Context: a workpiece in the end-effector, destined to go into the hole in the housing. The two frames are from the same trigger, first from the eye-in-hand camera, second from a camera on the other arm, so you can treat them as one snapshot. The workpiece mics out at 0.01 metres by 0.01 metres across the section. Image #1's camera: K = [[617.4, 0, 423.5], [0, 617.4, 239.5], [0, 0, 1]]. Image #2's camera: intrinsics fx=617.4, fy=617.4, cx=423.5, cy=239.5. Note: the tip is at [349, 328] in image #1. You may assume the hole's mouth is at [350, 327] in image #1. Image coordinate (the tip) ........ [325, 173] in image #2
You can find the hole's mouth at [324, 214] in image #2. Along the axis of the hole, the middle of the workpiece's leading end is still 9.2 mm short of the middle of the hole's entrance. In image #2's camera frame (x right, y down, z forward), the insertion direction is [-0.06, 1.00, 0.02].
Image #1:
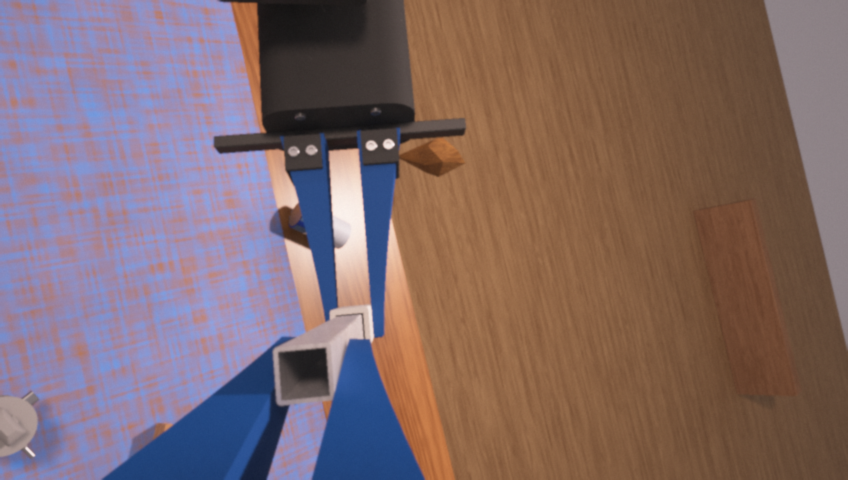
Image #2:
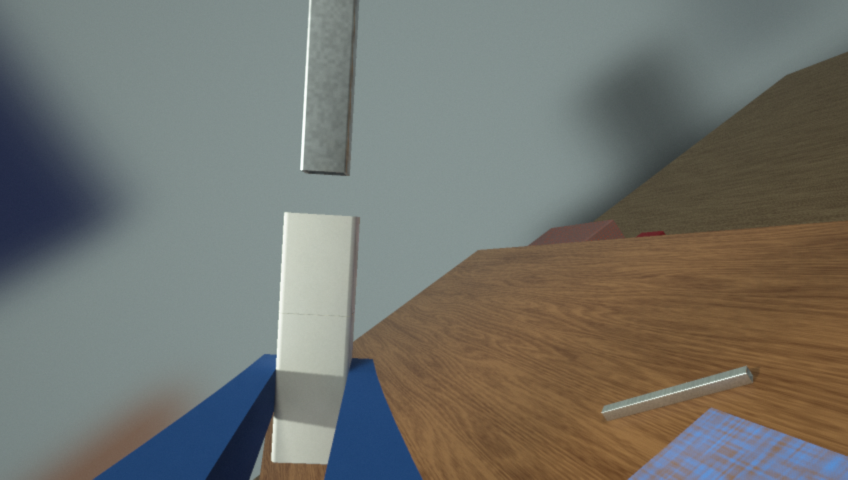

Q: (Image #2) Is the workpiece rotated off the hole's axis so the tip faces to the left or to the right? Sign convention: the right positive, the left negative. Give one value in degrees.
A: 0

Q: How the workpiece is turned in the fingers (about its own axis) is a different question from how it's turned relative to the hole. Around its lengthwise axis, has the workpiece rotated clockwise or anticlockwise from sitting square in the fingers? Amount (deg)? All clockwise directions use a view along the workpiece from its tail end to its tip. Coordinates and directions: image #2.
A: 7 degrees anticlockwise

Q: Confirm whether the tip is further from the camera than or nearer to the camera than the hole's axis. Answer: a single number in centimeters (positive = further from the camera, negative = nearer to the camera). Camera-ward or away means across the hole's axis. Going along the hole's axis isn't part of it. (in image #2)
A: -0.01
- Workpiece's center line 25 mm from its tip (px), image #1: [344, 333]
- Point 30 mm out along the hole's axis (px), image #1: [345, 332]
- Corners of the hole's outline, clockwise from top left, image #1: [335, 315], [363, 312], [365, 340], [337, 343]
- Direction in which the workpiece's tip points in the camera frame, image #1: [-0.06, 0.08, 1.00]
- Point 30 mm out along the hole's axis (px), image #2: [331, 78]
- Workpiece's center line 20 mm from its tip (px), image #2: [330, 82]
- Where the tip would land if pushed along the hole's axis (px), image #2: [323, 214]
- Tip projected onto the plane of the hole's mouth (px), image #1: [350, 327]
